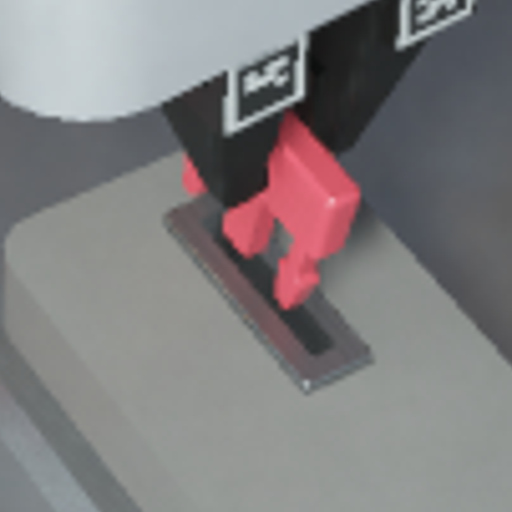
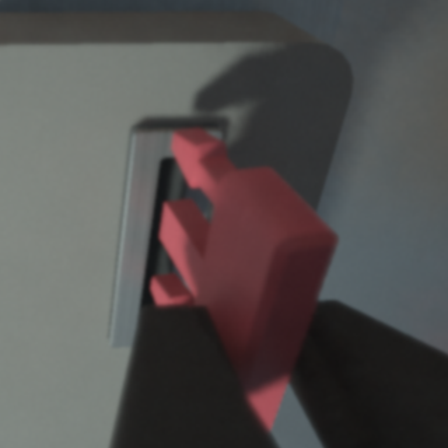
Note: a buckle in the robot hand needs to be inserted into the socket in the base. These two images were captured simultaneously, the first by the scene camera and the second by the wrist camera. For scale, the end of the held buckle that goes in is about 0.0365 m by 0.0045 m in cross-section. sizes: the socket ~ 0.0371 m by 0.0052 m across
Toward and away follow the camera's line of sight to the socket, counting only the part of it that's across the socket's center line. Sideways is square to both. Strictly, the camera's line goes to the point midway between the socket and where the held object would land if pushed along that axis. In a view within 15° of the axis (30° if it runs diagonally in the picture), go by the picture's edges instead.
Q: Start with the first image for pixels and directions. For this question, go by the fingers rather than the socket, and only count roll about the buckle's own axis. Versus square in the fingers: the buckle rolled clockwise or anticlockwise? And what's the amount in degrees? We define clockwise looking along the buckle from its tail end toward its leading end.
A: 0°
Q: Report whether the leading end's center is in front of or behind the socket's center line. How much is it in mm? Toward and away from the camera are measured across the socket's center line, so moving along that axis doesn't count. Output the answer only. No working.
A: Behind, 7.1 mm
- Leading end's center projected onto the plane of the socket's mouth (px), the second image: (170,209)
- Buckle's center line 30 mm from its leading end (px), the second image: (264,355)
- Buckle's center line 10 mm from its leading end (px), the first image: (254,203)
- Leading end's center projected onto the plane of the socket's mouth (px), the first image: (242,249)
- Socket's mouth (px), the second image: (161,251)
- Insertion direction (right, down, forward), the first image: [-0.05, 0.69, 0.72]
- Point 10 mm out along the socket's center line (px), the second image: (177,286)
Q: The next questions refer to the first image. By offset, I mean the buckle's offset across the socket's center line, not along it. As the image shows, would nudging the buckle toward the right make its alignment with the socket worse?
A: No
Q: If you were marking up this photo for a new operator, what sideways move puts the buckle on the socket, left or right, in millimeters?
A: Right, 4.8 mm
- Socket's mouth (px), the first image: (266,282)
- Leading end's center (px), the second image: (174,216)
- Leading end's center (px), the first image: (243,241)
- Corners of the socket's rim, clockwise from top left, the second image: (160,157), (191,156), (162,329), (135,330)
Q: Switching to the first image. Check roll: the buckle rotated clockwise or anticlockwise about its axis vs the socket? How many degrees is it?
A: Anticlockwise, 2°
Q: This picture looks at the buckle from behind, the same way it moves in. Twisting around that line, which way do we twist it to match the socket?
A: Clockwise.
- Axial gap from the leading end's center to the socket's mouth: 2.2 mm
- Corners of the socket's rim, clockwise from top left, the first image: (197,219), (221,209), (337,346), (313,357)
